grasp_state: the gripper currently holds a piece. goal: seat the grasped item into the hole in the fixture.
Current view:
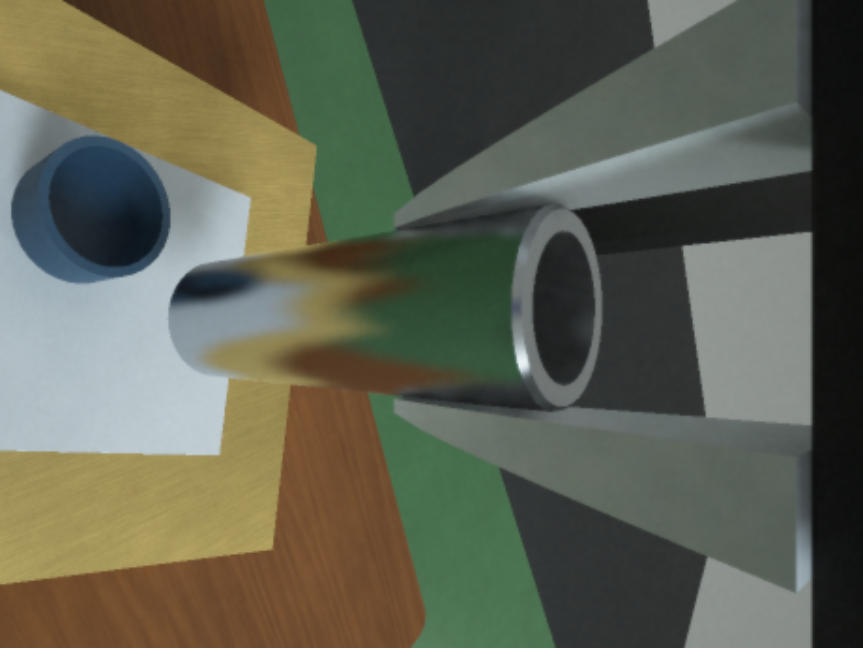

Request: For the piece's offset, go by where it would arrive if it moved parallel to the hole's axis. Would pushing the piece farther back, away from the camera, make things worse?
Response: Yes
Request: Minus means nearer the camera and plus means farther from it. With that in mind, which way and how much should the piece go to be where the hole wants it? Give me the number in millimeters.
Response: -14.5 mm
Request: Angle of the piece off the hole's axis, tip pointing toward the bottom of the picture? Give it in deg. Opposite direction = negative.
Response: -1
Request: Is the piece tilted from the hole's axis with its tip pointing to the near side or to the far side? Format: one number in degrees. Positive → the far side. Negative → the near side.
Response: 1
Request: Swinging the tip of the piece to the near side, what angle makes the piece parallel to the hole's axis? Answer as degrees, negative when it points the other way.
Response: 1
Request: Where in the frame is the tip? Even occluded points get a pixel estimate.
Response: [218, 319]
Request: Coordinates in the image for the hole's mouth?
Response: [109, 207]
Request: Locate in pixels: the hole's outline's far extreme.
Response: [160, 201]
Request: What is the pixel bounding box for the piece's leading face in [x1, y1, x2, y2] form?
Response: [168, 262, 262, 376]
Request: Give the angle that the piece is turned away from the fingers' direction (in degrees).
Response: 6 degrees
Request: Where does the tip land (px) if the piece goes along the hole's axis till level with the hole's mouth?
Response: [187, 321]
